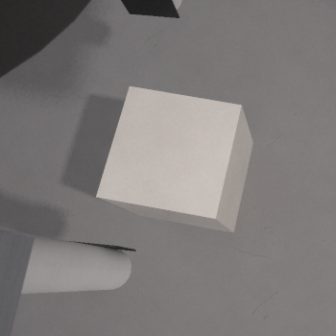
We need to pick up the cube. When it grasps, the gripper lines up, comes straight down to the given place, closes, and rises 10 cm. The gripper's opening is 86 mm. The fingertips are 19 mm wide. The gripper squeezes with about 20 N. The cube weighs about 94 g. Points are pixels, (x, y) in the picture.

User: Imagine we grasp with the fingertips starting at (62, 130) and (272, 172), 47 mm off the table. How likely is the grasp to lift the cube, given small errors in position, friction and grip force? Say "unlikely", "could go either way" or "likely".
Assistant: could go either way
